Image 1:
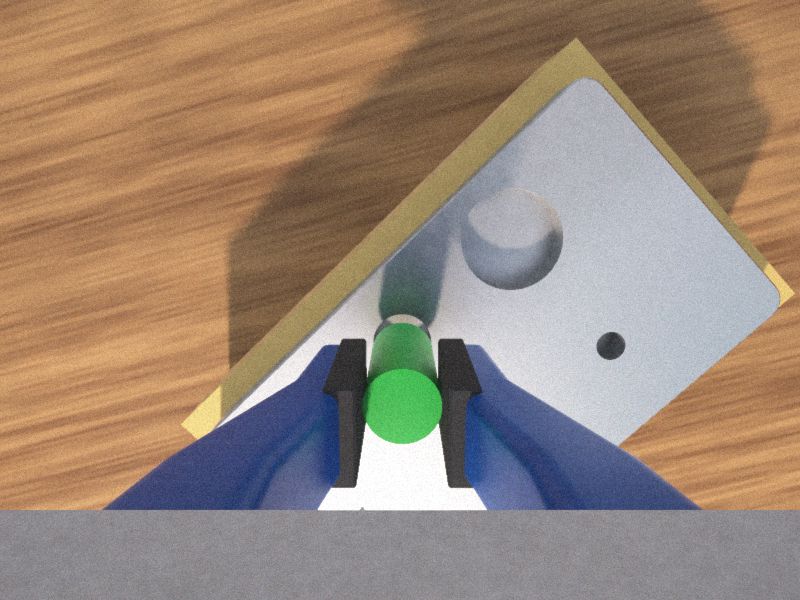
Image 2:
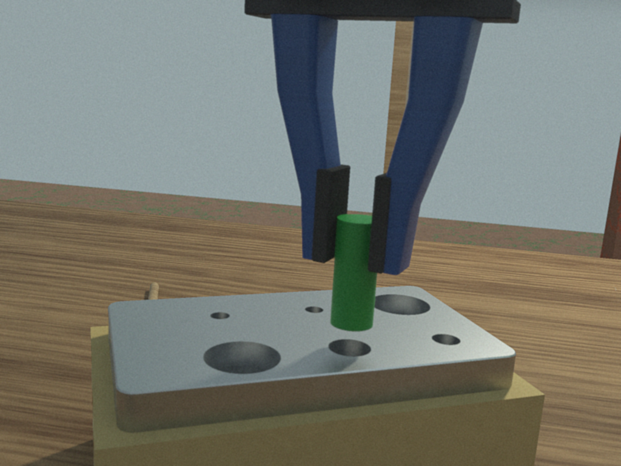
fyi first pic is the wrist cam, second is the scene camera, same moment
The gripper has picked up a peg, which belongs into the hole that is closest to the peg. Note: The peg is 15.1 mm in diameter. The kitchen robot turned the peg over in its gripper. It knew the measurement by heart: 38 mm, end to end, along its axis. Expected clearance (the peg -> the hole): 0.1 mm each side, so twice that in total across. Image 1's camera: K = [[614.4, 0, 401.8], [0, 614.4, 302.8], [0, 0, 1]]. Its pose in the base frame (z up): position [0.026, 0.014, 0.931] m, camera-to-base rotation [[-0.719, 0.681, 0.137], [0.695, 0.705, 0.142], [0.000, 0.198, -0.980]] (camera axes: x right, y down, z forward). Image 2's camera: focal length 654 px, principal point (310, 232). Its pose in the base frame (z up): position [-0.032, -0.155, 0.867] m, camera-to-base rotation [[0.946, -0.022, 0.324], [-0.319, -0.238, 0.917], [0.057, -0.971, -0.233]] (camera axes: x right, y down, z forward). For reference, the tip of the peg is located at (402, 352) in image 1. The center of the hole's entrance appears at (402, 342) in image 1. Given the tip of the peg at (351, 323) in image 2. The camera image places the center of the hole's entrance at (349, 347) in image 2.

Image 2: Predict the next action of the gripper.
It's lined up and straight, so slide it straight in.

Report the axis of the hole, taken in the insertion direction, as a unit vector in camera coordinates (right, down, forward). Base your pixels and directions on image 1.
[0.00, -0.20, 0.98]

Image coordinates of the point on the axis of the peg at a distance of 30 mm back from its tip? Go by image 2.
(357, 241)

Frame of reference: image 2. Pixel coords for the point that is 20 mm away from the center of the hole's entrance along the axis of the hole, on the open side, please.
(353, 294)

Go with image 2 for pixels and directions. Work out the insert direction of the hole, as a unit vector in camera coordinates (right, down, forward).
[-0.06, 0.97, 0.23]

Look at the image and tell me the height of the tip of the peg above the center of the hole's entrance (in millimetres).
9.2 mm

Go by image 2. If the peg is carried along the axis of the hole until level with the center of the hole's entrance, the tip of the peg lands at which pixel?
(349, 347)

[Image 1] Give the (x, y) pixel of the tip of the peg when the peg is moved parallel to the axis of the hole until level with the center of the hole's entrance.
(402, 342)
